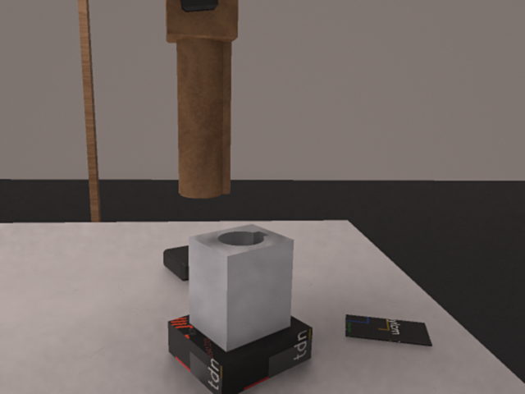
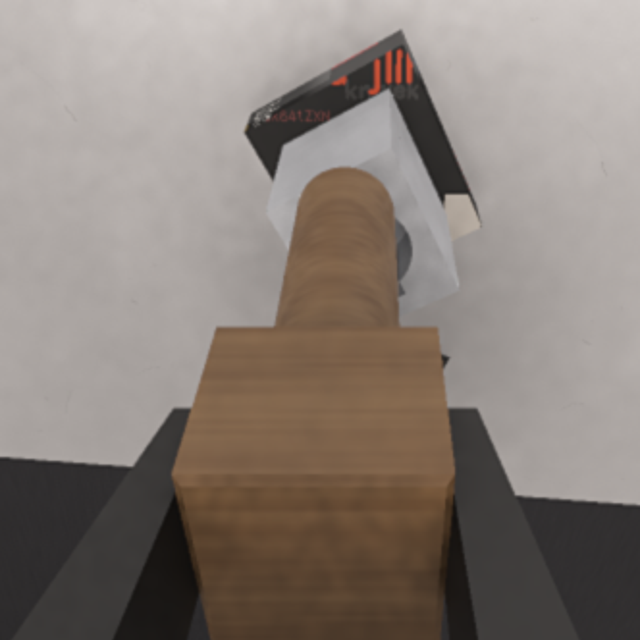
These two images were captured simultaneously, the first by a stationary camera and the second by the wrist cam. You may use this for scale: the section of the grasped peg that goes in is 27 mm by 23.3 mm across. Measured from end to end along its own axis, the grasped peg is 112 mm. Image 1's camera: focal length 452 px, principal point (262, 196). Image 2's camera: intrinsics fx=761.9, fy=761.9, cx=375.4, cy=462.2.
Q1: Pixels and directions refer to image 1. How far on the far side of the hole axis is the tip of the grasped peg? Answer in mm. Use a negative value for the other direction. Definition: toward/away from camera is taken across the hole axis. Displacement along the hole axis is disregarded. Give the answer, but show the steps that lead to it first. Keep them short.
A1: Image 1: tip at (201, 193), hole at (241, 238)
Image 2: tip at (345, 214), hole at (366, 252)
Let g be the gap along the axis, d the offset away from image 1's camera, and s the offset to the right in image 1
s ≈ -22.3 mm
In image 1 it looks 23.5 mm out along the axis: 0.95 g + 0.31 d + 0.01 s = 23.5
In image 2 it looks -5.0 mm across the axis (right is positive): 0.99 d - 0.1 s = -5.0
Solving: g = 27.4 mm, d = -7.3 mm
Final answer: -7.3
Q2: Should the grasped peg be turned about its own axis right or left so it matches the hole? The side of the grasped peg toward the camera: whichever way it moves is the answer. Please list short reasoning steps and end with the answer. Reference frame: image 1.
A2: Across its tip, its midline runs from (177, 194) to (224, 193)
Matched to the hole, that would run from (180, 196) to (220, 191)
So it's rolled about 27° left
Final answer: Right
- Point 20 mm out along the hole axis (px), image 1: (241, 204)
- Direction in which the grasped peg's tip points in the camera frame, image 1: [-0.02, 0.97, 0.22]
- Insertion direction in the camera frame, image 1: [-0.02, 0.97, 0.22]
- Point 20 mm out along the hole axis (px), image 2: (365, 286)
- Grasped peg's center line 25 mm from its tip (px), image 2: (342, 262)
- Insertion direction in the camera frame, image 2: [0.00, -0.66, 0.75]
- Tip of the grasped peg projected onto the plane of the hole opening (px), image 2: (348, 172)
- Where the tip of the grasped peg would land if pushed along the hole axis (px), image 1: (201, 242)
